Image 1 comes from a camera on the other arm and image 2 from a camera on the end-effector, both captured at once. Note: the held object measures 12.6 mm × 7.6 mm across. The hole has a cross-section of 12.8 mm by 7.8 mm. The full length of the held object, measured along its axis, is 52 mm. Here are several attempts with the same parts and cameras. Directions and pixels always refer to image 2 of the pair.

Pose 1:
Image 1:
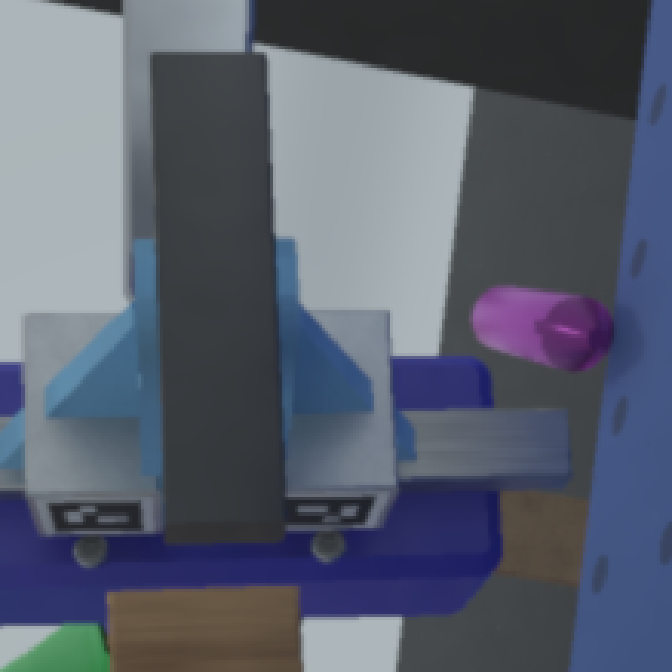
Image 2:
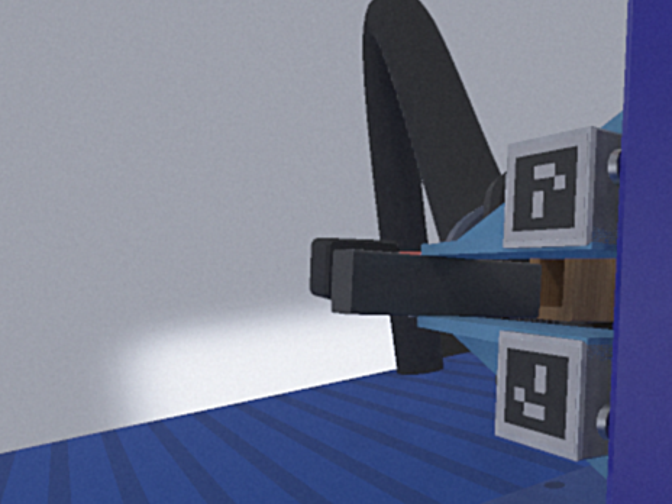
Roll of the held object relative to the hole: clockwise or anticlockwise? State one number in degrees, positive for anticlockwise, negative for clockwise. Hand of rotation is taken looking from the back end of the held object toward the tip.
0
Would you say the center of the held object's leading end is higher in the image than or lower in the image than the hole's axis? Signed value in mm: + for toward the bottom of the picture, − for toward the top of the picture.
2.7
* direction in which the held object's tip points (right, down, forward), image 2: [0.86, 0.04, 0.51]

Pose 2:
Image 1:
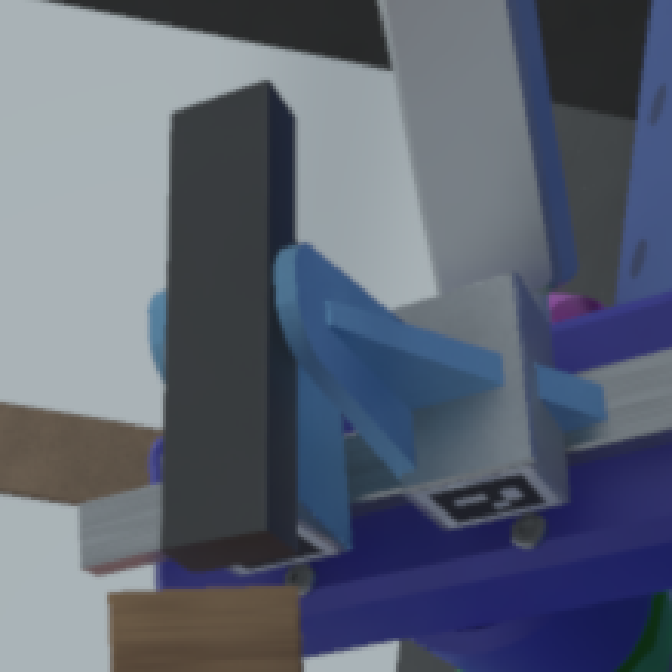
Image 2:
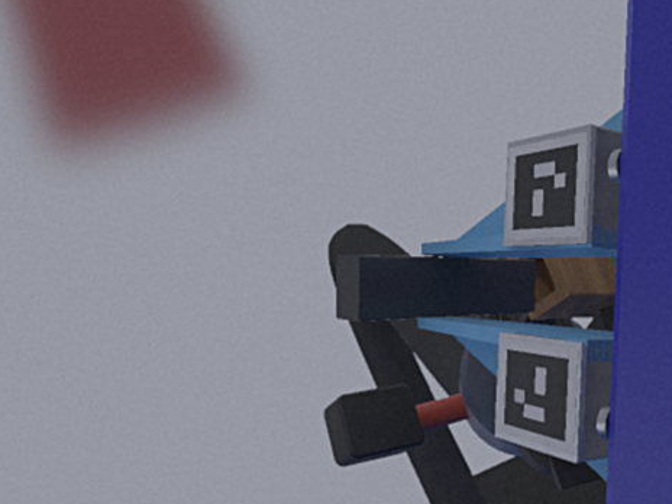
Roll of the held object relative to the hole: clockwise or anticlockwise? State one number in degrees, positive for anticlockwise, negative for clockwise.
-30
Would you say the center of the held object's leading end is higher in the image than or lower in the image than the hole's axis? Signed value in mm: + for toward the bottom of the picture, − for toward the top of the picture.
2.8
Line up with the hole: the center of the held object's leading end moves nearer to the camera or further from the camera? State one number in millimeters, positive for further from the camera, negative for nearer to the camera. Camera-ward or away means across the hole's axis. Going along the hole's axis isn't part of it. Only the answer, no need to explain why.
0.9
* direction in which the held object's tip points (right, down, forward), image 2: [0.82, 0.00, 0.57]

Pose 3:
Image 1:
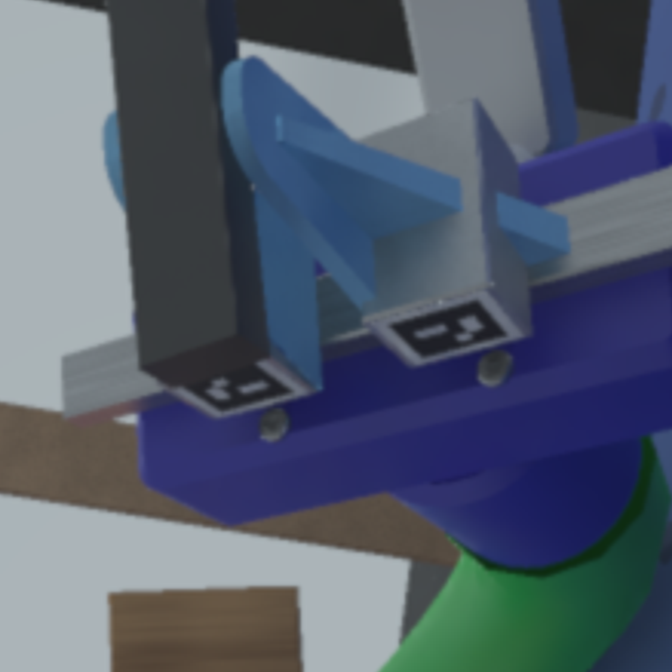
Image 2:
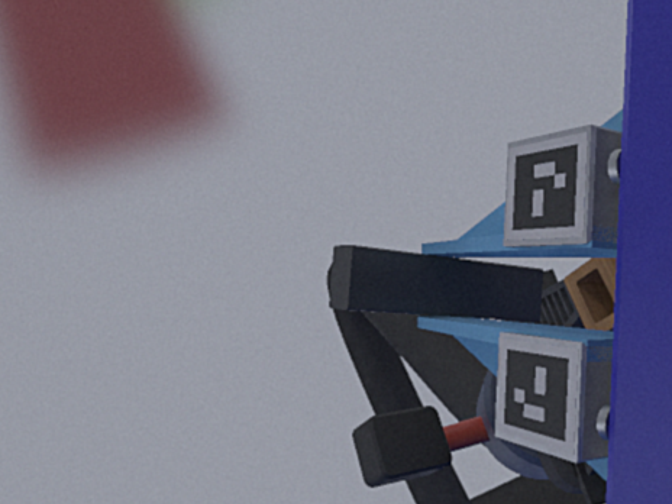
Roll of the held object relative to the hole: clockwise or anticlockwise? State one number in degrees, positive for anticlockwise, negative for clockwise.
-32
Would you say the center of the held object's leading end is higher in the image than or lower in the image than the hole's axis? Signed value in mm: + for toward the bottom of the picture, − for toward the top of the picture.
0.5
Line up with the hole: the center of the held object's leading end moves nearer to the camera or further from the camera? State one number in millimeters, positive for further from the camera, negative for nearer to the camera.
2.0
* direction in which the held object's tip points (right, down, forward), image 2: [0.87, 0.08, 0.49]

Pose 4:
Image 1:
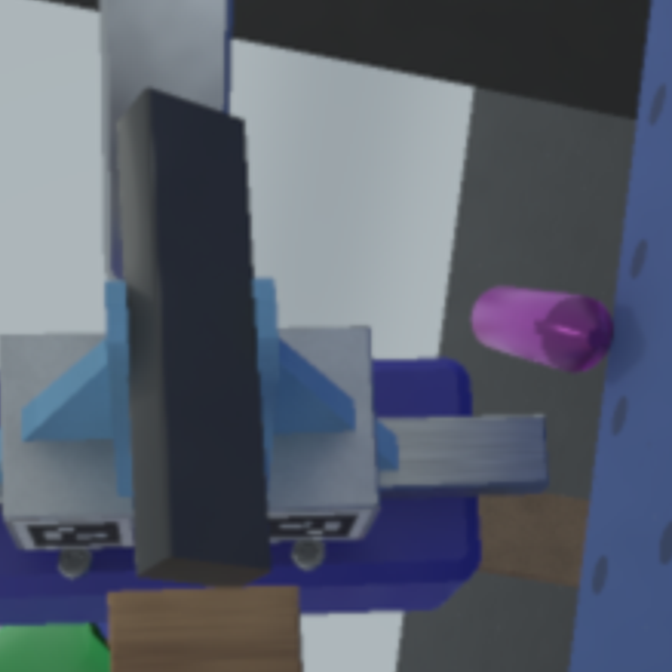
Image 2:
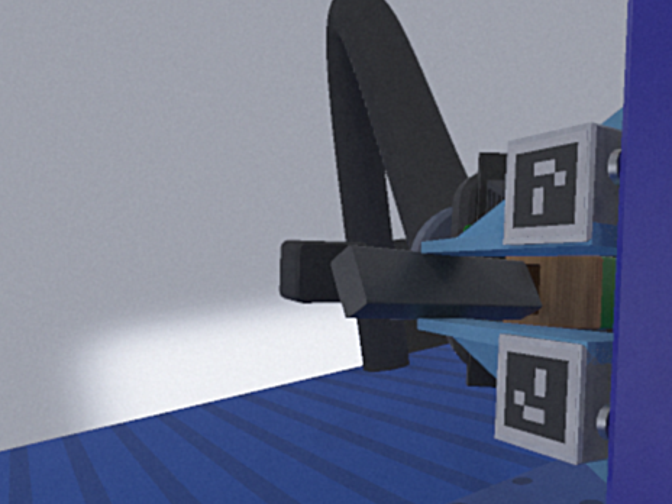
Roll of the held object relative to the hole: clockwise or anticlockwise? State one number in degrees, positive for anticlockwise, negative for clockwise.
29
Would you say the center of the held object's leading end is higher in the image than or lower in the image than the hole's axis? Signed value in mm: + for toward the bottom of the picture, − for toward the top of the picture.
0.4
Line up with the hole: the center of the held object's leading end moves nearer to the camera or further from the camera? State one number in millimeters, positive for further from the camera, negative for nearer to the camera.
1.7
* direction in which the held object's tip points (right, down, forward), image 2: [0.81, 0.05, 0.58]

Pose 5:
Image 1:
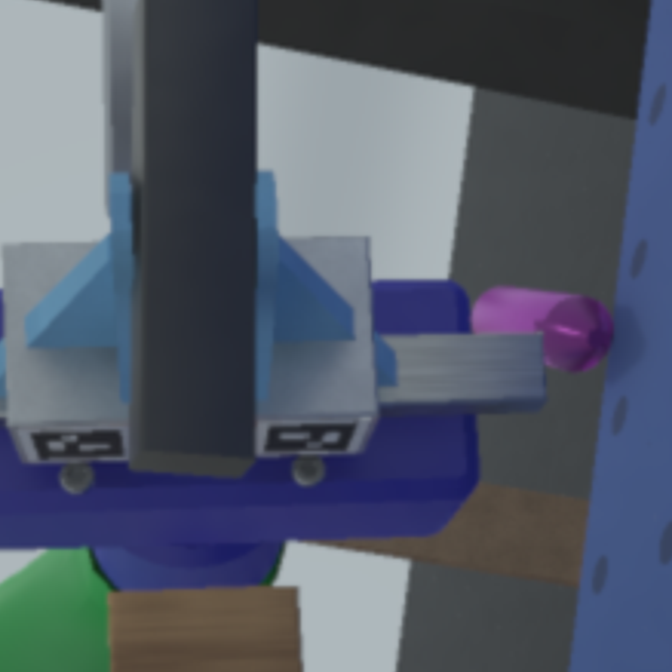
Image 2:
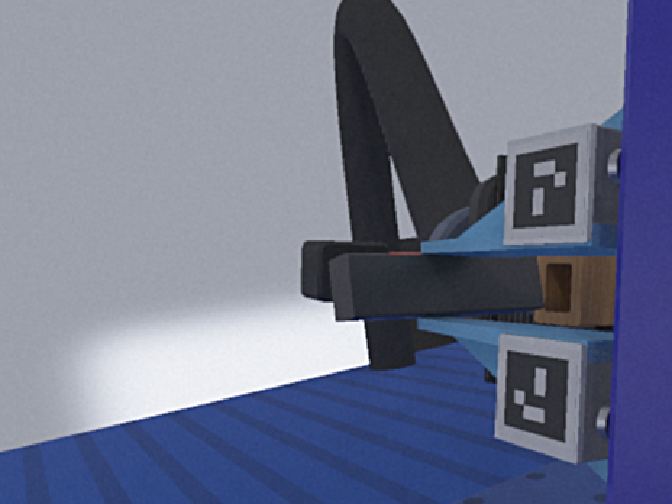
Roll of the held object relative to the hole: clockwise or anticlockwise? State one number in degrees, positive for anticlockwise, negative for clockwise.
12
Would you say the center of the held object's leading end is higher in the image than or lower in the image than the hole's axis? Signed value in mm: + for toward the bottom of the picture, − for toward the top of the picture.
-0.4
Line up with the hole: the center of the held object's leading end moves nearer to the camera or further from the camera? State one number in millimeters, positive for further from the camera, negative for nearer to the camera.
4.0
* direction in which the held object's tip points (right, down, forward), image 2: [0.86, -0.01, 0.51]
